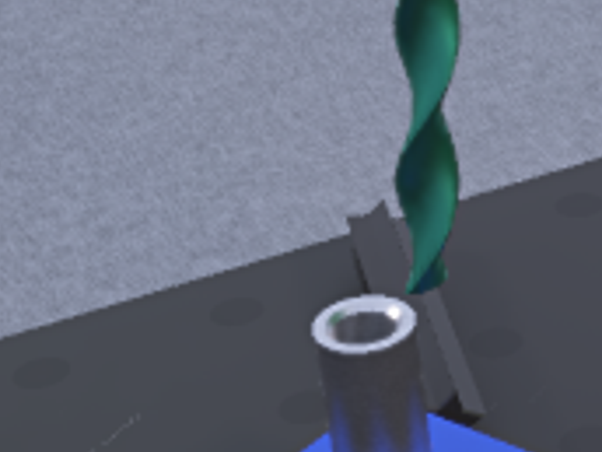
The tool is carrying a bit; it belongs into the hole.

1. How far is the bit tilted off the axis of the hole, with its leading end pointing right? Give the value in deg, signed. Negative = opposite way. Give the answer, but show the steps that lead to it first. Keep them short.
Leading end at (426, 282)
30 mm back along its center line: (426, 120)
If it were straight, that would be at (407, 128)
The difference has a component of 20.2 px right
At about 6.16 px/mm, that's 20.2 / 6.16 = 3.3 mm
Its rear end leans asin(3.3 / 30) = 6° that way, so its leading end points left
Final answer: -6
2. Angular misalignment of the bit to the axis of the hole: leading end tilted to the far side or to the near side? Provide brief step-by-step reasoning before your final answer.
If it were straight, the bit would be seen about 58° from end-on
It's seen about 63° from end-on
Its rear end leans 63 - 58 = 5° to the far side, so its leading end points to the near side
Final answer: Near side
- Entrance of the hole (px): (364, 323)
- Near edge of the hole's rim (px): (365, 341)
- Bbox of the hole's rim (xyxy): [331, 305, 396, 341]
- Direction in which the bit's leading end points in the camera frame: [-0.08, 0.90, 0.43]
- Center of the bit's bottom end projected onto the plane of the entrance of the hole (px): (430, 315)
